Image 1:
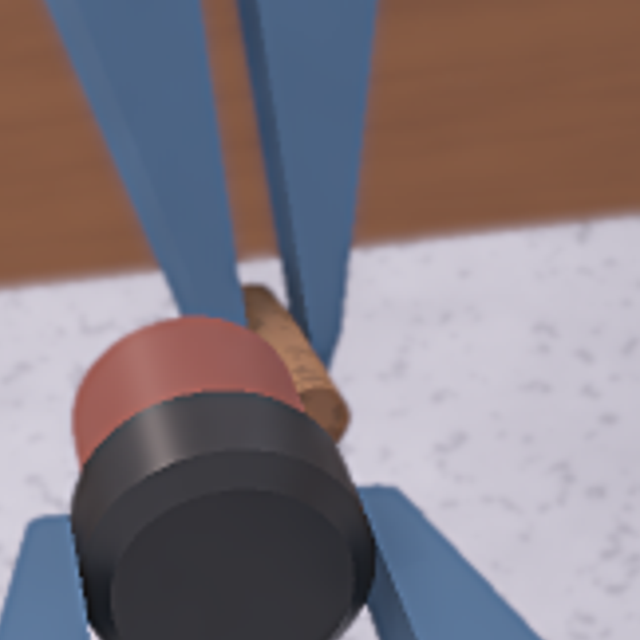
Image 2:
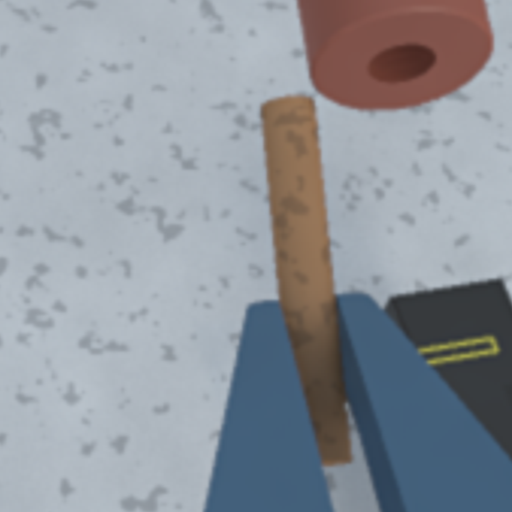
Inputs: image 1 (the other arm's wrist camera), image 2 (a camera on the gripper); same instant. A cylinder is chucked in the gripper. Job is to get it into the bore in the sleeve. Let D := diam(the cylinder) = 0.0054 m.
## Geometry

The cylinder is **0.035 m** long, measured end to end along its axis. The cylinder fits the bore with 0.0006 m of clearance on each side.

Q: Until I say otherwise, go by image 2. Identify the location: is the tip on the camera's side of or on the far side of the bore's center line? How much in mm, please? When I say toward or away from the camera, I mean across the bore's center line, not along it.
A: 0.5 mm to the far side
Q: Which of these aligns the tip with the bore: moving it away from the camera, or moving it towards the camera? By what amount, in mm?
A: 0.5 mm towards
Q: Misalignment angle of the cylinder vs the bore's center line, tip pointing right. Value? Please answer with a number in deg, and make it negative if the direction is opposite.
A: +4
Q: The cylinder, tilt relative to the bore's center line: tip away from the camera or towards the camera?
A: towards
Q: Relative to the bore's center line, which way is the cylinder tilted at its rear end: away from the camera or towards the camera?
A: away
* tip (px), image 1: [317, 419]
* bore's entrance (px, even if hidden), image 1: [182, 412]
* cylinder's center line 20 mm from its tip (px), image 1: [277, 351]
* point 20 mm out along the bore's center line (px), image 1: [150, 294]
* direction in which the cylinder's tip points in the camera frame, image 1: [0.00, 0.30, -0.95]
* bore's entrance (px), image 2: [401, 63]
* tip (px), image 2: [287, 104]
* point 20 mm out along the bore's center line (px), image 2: [438, 245]
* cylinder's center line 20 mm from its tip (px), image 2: [307, 304]
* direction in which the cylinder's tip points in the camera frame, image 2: [-0.06, -0.97, 0.25]
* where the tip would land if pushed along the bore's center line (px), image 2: [285, 88]
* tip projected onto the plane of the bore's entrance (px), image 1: [322, 430]
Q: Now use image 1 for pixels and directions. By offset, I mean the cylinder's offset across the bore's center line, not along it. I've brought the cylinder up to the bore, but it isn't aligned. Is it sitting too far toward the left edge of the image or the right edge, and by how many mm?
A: The right edge, 9.9 mm
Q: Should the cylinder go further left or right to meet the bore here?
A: left
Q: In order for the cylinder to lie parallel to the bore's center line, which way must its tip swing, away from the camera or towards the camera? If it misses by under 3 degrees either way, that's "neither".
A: away
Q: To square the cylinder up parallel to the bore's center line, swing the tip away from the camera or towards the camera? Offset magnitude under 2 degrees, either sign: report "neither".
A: away
